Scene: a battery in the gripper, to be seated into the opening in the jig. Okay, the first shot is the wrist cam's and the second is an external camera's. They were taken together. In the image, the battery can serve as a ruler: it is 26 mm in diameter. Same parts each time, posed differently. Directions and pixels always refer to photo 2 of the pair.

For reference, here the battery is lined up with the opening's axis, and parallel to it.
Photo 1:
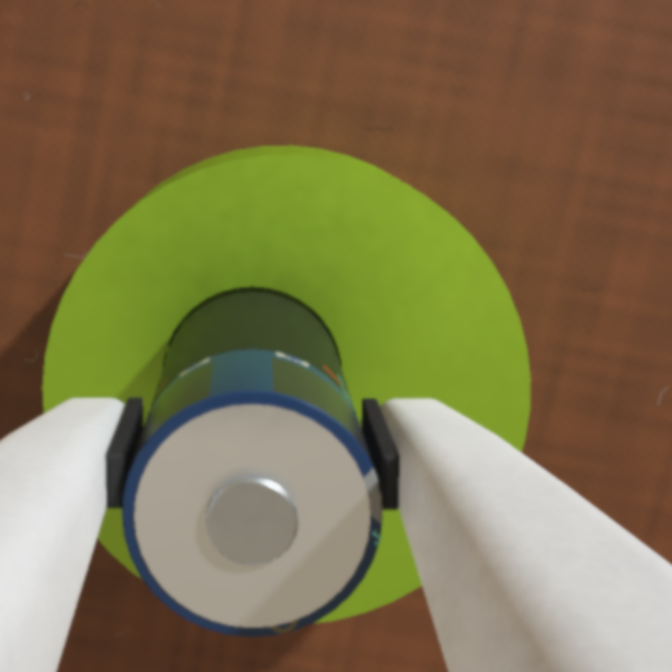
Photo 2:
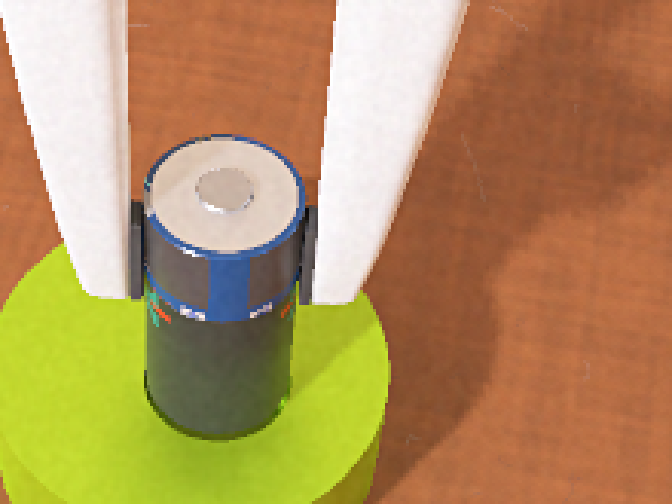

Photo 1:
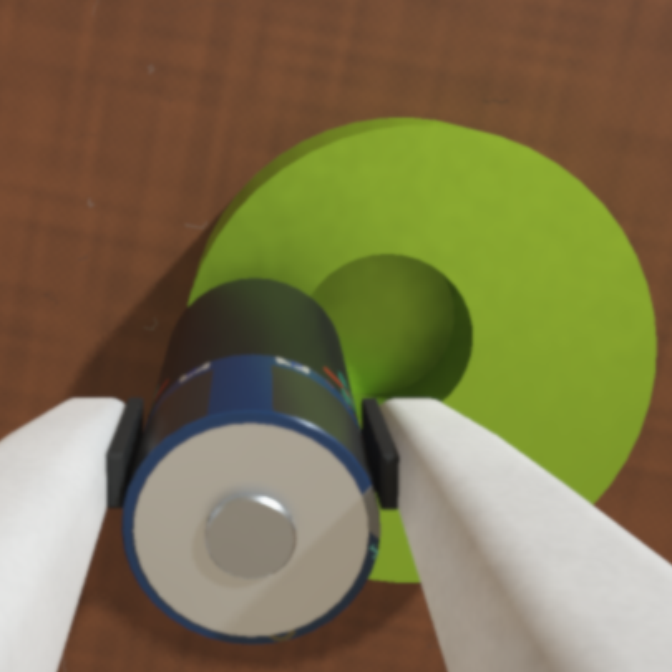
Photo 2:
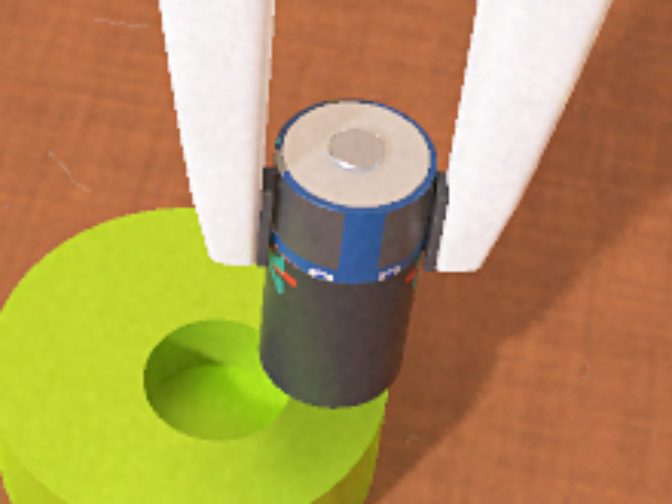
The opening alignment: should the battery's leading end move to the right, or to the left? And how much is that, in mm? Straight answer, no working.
left, 20.0 mm
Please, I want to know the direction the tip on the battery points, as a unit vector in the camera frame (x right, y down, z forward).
[-0.08, 0.63, 0.77]
